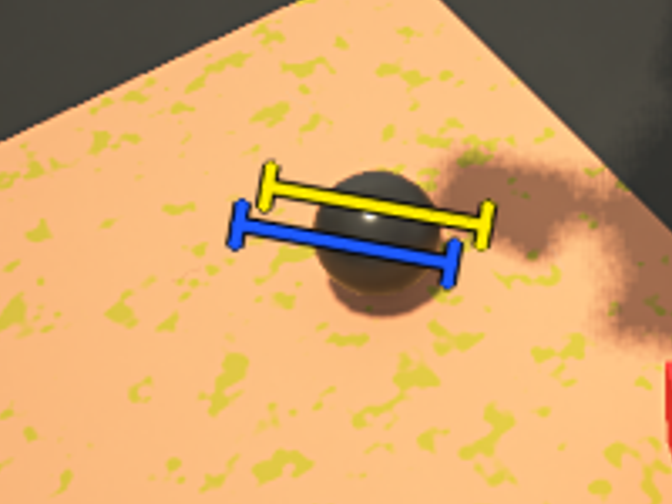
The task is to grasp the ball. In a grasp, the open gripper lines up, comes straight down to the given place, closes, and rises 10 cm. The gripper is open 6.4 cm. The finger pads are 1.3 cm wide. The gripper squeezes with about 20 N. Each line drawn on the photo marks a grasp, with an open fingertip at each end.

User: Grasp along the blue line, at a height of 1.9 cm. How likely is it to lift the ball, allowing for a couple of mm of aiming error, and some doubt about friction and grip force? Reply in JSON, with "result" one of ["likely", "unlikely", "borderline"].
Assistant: {"result": "likely"}
